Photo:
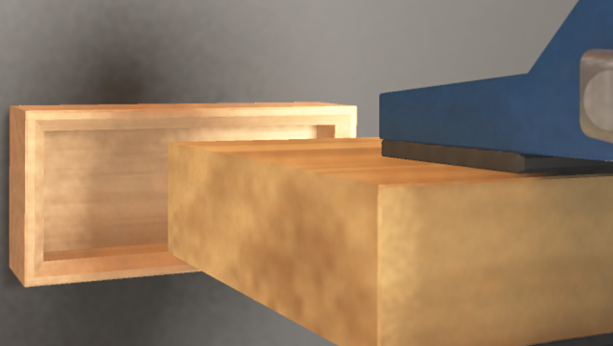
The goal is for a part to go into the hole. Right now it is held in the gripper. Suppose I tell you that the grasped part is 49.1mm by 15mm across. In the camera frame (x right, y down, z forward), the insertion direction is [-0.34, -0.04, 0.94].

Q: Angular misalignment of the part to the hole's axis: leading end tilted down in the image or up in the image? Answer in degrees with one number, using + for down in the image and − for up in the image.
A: 1.5
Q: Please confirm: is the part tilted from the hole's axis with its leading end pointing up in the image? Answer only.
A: No
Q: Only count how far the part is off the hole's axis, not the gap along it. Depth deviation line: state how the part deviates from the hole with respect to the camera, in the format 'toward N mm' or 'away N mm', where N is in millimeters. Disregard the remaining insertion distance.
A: away 6 mm
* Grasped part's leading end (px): x=322, y=189
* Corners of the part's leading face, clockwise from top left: x=167, y=142, x=457, y=134, x=456, y=230, x=167, y=251
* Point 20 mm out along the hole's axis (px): x=259, y=211
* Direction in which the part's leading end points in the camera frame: [-0.34, -0.01, 0.94]
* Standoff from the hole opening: 25 mm
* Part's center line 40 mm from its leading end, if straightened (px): x=547, y=253
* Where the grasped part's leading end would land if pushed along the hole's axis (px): x=242, y=166
